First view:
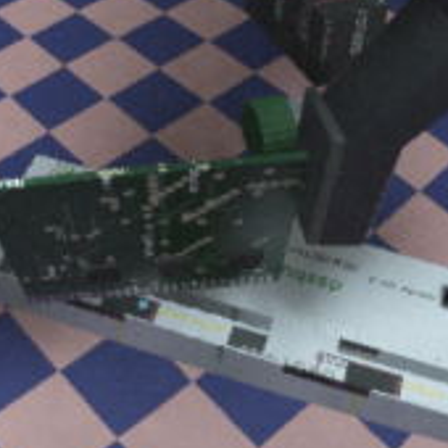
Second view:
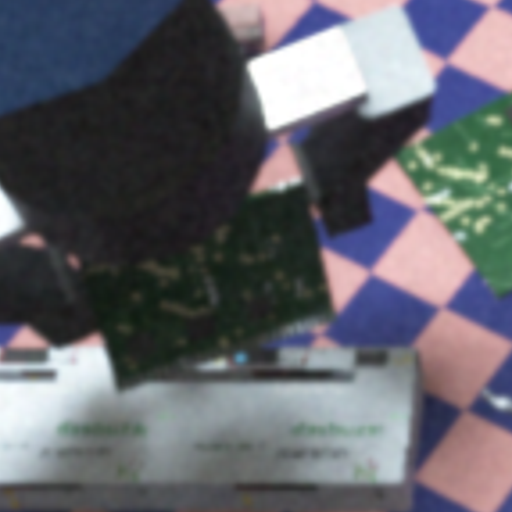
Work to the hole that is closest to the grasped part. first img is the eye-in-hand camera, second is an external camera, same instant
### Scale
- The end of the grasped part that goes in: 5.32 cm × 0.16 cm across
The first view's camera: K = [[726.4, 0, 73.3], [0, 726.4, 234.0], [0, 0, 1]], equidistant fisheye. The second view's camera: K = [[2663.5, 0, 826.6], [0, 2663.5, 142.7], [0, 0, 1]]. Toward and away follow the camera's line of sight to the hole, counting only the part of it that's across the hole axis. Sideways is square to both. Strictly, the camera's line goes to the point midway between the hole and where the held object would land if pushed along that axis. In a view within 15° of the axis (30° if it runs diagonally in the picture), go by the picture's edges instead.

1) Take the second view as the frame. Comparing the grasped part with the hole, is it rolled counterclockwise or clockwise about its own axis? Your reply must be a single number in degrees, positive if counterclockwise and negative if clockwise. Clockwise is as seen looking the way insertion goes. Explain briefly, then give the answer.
Across its lower end, its midline runs from (120,390) to (334,320)
Matched to the hole, that would run from (119,356) to (338,353)
So it's rolled about 24° counterclockwise
Answer: 24
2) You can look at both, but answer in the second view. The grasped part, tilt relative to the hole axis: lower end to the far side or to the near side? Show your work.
If it were straight, the grasped part would be seen about 34° from end-on
It's seen about 44° from end-on
Its back end leans 44 - 34 = 10° to the far side, so its lower end points to the near side
Answer: Near side
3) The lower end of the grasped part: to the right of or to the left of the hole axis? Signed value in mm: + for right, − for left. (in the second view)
-0.5
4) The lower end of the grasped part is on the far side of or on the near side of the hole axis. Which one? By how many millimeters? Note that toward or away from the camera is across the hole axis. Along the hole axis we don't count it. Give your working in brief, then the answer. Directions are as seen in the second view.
The second view: lower end at (228,355), hole at (238,376)
The first view: lower end at (153,290), hole at (150,288)
Let g be the gap along the axis, d the offset away from the second view's camera, and s the offset to the right in the second view
s ≈ -0.5 mm
In the second view it looks 5.4 mm out along the axis: 0.56 g + 0.83 d = 5.4
In the first view it looks -0.4 mm out along the axis: 0.55 g - 0.84 d - 0.03 s = -0.4
Solving: g = 4.5 mm, d = 3.5 mm
Answer: 3.5 mm to the far side
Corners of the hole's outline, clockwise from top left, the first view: (41,247), (274,317), (269,332), (34,260)
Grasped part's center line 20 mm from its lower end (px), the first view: (149,248)
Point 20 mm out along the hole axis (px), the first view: (149,233)
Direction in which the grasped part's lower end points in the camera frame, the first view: [0.14, 0.46, 0.87]
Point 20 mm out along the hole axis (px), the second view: (222,330)
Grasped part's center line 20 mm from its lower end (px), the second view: (212,297)
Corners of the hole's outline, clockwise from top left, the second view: (122,369), (356,369), (354,383), (119,382)
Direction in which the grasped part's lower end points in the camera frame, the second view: [0.03, 0.72, 0.69]
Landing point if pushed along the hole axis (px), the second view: (232,365)
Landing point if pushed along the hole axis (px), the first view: (153,301)
